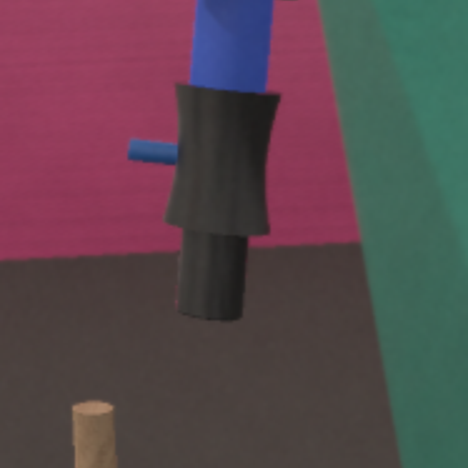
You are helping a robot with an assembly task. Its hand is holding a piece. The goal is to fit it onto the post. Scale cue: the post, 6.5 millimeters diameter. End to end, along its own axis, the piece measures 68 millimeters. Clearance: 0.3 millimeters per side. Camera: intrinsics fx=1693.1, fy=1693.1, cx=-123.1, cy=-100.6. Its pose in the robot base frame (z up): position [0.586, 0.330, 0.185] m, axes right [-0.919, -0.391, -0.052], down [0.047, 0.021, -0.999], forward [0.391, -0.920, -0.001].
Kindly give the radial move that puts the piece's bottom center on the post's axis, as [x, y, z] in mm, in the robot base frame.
[18.2, 5.9, 0.0]

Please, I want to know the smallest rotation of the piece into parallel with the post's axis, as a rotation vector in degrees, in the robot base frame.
[-5, 7, 0]
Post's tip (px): x=92, y=408
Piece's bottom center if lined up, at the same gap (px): x=88, y=317

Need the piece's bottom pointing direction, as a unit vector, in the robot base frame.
[0.12, 0.09, -0.99]
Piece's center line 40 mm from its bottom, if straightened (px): x=195, y=64
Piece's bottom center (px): x=208, y=313
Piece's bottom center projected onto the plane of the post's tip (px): x=213, y=405
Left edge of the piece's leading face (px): x=175, y=309
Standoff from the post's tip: 15 mm

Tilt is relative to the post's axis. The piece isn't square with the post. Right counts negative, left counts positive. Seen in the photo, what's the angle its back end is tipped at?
-8°

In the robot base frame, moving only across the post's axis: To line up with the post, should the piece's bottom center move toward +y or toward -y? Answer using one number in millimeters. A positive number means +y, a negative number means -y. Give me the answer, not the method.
+6
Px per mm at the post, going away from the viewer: 1.9

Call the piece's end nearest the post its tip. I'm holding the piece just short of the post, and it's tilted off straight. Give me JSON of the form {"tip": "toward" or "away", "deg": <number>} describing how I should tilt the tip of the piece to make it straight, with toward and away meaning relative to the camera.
{"tip": "away", "deg": 3}

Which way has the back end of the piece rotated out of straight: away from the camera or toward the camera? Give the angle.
Away from the camera, 3°
